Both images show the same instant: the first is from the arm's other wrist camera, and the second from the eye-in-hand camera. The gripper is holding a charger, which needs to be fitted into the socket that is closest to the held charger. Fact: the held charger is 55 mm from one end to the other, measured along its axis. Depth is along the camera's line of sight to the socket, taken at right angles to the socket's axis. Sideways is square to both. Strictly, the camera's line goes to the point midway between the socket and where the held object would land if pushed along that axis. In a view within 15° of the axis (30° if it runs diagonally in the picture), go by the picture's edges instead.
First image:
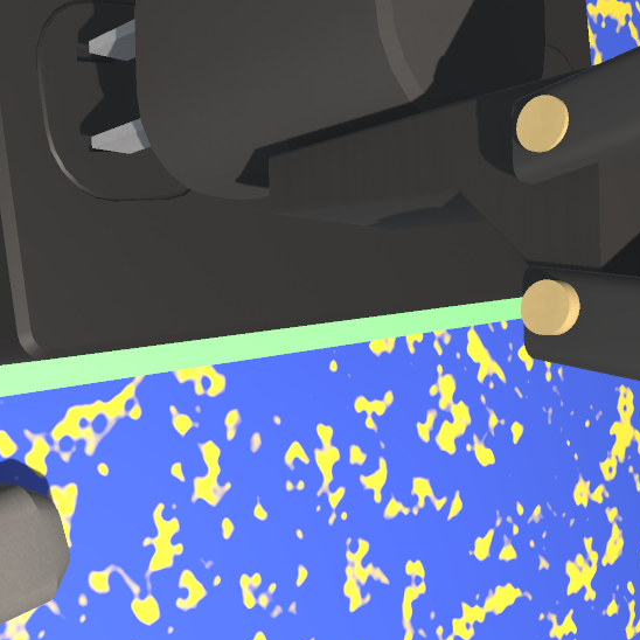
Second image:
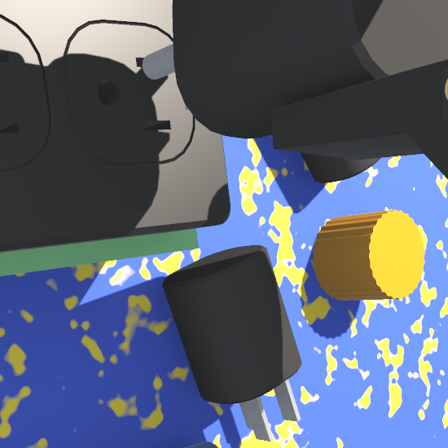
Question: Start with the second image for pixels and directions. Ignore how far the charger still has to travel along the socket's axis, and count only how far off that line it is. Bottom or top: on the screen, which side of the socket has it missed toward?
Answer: top
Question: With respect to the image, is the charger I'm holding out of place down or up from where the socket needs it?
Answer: up
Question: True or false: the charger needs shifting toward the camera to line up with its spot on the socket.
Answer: True
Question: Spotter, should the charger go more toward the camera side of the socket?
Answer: Yes
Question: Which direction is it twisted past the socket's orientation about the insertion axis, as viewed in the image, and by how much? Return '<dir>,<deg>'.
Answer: clockwise,7
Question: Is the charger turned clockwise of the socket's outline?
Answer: Yes.
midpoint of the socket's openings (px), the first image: (129, 101)
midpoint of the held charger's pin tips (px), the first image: (137, 104)
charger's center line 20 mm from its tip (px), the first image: (235, 66)
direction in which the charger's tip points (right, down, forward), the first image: [-0.61, 0.00, 0.79]
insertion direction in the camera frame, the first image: [-0.61, 0.00, 0.79]
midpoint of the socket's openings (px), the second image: (133, 93)
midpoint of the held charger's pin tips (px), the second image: (175, 72)
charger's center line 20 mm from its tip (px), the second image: (243, 45)
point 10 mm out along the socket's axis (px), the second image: (162, 82)
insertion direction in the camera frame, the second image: [-0.61, 0.00, 0.79]
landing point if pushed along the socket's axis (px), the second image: (151, 81)
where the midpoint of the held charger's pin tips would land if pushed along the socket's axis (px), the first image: (104, 118)
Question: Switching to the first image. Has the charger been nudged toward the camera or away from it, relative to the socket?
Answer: Toward it
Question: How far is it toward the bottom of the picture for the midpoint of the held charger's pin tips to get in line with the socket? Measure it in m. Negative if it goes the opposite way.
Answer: -0.0008
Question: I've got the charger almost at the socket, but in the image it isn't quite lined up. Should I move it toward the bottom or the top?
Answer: top
